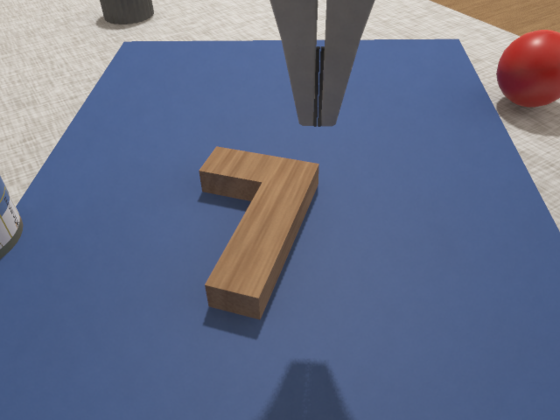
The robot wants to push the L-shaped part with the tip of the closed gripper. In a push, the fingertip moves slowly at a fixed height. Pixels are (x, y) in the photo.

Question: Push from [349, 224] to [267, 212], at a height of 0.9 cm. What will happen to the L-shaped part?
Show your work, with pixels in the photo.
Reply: In the photo, it goes mostly left.
The center of mass is at [260, 211].
The push's line passes through the center of mass.
Pushing left, through the center of mass, slides it with almost no turn.
Answer: It slides along with almost no turn.
